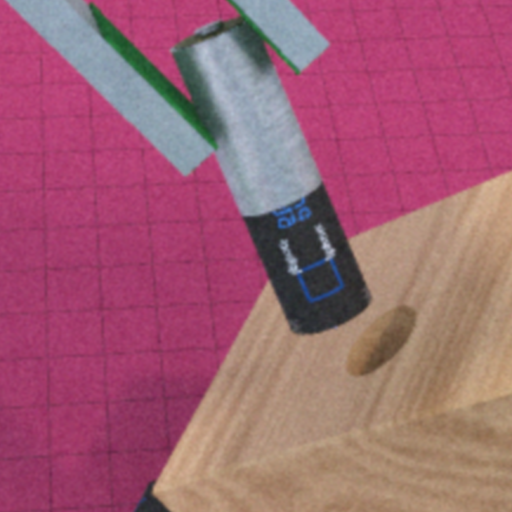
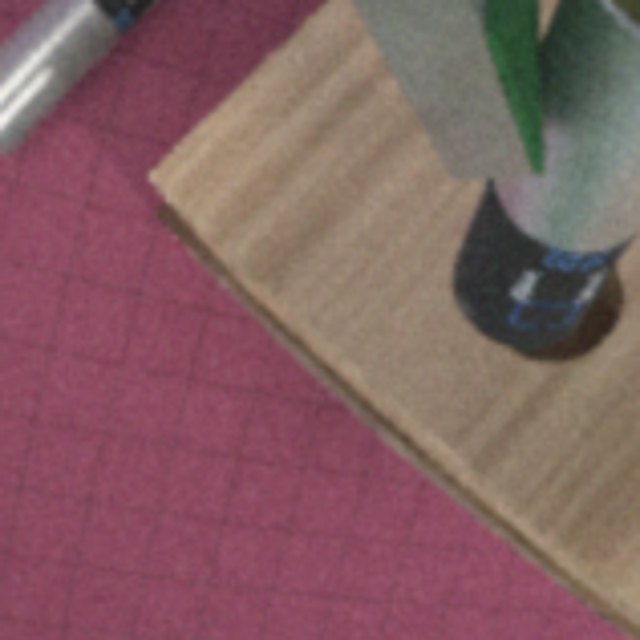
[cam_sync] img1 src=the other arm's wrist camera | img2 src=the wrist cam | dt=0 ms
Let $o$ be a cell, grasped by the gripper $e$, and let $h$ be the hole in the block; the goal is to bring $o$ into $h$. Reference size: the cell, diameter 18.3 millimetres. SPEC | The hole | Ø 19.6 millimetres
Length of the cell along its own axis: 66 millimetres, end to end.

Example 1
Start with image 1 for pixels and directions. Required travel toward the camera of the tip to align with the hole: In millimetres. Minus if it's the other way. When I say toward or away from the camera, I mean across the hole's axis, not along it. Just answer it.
-2.8
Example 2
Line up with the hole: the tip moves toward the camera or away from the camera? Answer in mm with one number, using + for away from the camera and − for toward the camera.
2.8
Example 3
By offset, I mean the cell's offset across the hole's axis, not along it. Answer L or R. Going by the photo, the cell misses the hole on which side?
L
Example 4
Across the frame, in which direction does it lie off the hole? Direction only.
left
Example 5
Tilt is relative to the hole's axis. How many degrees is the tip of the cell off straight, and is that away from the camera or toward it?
3°, toward the camera
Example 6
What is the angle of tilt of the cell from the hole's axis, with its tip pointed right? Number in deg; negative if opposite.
-21
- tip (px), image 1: [331, 314]
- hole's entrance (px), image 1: [380, 340]
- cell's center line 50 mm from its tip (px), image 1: [239, 98]
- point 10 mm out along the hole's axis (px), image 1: [350, 309]
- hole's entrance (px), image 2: [554, 297]
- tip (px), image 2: [520, 286]
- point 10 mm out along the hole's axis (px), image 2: [546, 271]
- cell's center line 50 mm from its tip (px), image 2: [631, 65]
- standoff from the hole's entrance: 13.2 mm
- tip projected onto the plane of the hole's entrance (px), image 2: [532, 319]
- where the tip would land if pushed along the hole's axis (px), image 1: [373, 356]
